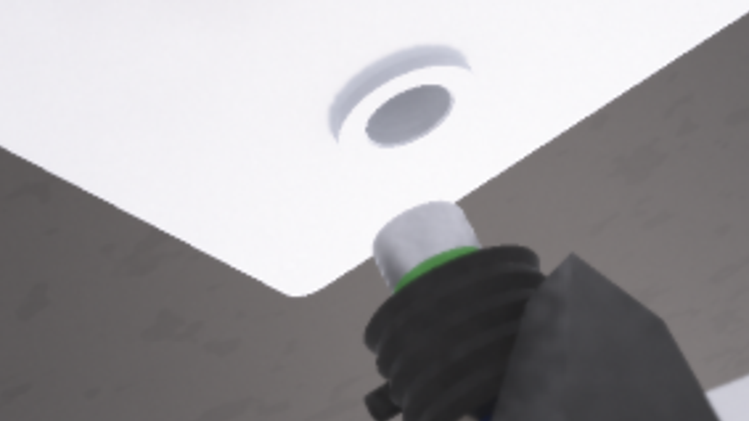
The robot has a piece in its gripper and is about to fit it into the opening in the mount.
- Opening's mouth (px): (409, 116)
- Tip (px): (415, 229)
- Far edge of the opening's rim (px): (419, 137)
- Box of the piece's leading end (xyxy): [372, 200, 458, 257]
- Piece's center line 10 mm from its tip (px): (463, 323)
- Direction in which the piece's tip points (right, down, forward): [-0.44, -0.79, 0.43]
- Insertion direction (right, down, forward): [-0.44, -0.79, 0.43]
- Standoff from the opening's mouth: 15.2 mm
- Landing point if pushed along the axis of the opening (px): (348, 97)
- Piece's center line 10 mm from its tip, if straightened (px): (463, 323)

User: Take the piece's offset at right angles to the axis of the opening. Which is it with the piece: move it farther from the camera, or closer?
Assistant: Move it farther from the camera, 8.1 mm.
